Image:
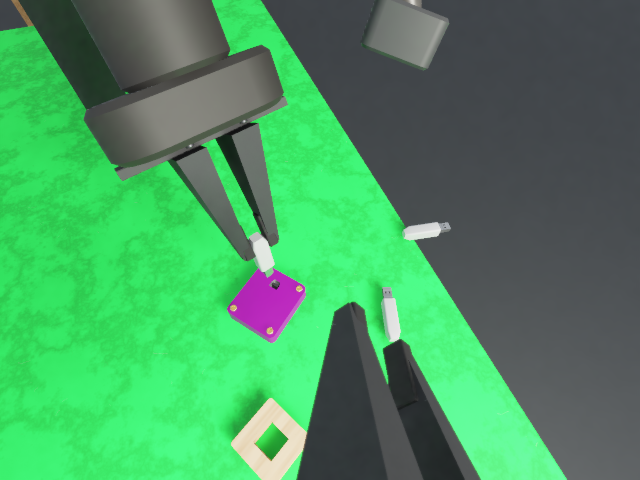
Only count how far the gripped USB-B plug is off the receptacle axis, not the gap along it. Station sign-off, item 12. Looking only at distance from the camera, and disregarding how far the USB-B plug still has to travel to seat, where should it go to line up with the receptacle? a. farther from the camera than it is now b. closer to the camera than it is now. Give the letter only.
a

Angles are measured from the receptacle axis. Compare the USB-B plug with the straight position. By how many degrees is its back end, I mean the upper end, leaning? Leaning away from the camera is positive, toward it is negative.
+4.3°

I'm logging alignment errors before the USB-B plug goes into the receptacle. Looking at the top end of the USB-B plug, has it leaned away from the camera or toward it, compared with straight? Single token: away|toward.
away

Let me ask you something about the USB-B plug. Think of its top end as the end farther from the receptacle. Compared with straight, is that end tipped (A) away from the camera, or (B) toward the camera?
A

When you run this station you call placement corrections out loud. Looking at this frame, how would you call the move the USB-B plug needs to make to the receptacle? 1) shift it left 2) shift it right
2

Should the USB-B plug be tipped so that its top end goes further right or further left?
right
